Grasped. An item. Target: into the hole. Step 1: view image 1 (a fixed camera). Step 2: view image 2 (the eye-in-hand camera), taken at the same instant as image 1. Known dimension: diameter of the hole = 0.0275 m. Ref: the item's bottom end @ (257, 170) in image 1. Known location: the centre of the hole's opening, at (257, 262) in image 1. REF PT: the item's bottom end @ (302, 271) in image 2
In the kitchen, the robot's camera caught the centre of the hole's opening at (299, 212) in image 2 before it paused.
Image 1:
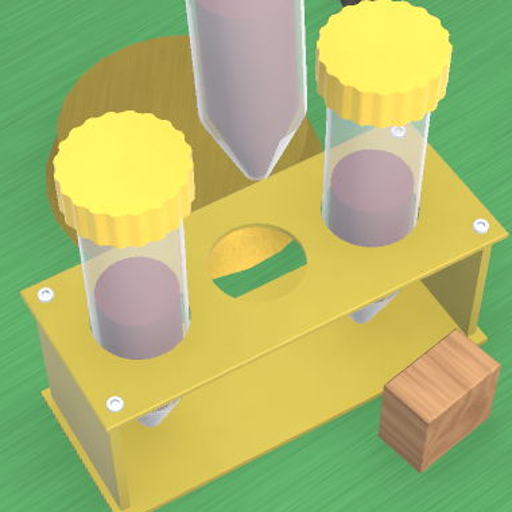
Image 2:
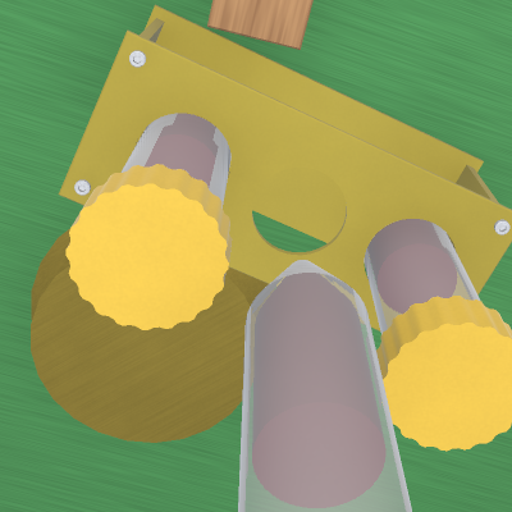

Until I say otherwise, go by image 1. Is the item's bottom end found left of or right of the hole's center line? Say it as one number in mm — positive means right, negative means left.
0
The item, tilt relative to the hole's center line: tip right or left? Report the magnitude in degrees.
Right, 2.6°
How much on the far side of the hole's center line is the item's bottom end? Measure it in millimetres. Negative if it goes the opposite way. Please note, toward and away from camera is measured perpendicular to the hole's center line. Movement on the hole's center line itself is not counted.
0
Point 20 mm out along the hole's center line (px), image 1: (257, 216)
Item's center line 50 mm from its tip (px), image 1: (246, 27)
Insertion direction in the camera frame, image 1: [0.06, 0.58, 0.81]
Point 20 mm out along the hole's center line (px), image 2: (301, 240)
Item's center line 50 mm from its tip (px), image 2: (314, 405)
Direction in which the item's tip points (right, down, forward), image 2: [-0.04, -0.37, 0.93]
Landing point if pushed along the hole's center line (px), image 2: (298, 212)
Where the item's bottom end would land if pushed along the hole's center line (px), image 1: (257, 261)
